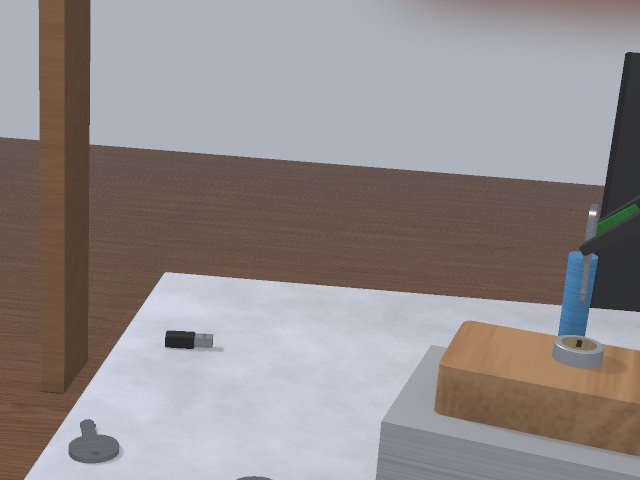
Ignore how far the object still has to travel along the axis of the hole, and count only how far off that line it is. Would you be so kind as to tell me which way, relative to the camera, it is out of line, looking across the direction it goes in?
Away from the camera

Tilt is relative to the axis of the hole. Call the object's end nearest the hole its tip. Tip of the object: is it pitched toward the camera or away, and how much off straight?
Away, 4°

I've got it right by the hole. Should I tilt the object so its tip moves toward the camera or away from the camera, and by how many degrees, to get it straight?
Tip toward the camera, 4°

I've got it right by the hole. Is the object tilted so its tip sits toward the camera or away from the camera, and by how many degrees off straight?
Tip away from the camera, 4°
